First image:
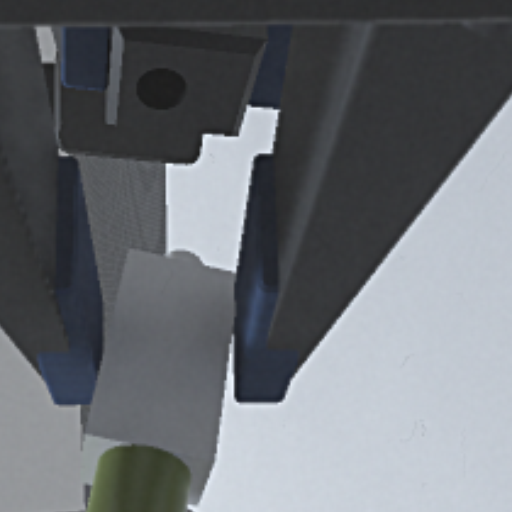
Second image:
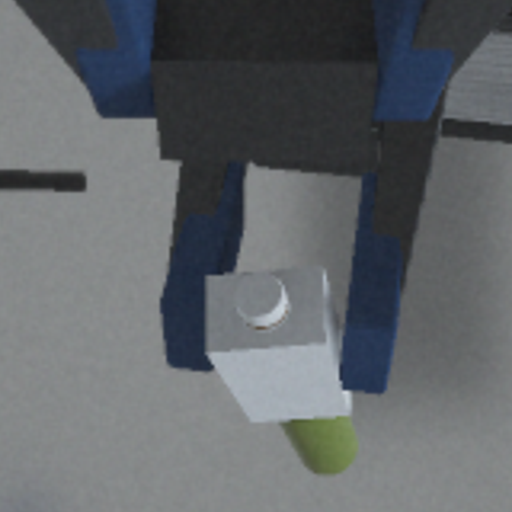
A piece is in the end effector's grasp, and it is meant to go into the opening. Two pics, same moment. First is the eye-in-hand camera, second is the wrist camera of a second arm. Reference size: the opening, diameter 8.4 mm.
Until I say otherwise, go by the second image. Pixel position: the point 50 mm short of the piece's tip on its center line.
(307, 401)
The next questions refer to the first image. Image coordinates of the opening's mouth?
(161, 89)
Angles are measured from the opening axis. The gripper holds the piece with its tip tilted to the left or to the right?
The tip is tilted to the right.
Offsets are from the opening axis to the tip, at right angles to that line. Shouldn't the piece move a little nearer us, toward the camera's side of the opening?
Yes
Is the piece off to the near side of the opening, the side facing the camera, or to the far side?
far
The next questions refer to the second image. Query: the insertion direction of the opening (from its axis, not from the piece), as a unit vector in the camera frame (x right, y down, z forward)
[0.00, -0.61, -0.79]
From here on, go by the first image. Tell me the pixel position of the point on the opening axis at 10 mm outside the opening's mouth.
(162, 141)
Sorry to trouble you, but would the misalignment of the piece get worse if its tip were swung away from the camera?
Yes
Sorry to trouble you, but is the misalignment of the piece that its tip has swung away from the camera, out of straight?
Yes
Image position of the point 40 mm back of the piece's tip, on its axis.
(144, 469)
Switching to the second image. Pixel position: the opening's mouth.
(291, 112)
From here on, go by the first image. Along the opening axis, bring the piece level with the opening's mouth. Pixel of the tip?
(180, 122)
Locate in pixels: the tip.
(182, 266)
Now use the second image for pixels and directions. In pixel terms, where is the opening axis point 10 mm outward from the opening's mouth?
(289, 170)
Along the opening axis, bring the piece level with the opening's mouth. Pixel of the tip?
(257, 149)
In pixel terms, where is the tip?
(257, 293)
